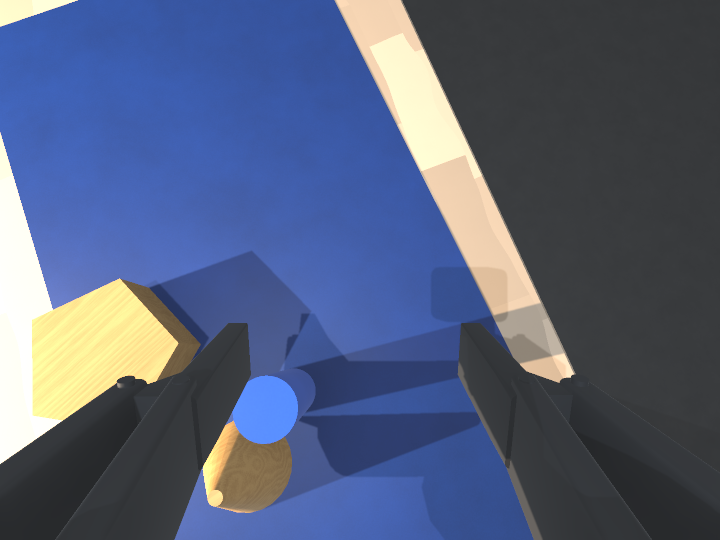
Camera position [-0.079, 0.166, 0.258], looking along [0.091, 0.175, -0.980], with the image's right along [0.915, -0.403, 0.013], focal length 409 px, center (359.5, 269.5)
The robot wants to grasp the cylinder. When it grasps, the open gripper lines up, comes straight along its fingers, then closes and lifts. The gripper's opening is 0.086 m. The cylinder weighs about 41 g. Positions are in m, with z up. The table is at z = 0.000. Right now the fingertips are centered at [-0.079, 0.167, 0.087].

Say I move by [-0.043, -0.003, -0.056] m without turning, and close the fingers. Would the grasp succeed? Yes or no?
Yes

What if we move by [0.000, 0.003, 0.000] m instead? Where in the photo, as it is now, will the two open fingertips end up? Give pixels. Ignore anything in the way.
[246, 343] and [456, 343]

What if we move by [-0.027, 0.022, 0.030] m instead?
[131, 322] and [383, 322]

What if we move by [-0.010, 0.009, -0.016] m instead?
[230, 340] and [421, 340]

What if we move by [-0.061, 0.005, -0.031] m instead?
[141, 392] and [323, 392]
